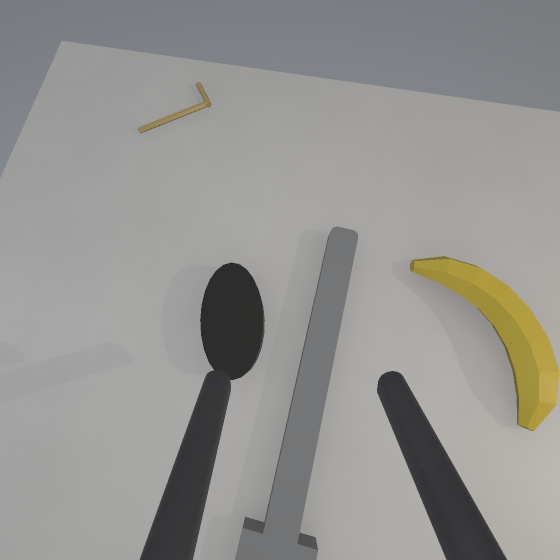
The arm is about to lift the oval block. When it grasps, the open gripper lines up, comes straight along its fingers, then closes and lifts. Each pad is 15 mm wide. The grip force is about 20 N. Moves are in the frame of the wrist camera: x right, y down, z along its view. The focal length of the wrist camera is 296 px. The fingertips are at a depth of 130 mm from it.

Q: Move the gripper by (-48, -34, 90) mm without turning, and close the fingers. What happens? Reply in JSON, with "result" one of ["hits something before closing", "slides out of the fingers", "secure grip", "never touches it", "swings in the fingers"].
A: {"result": "secure grip"}
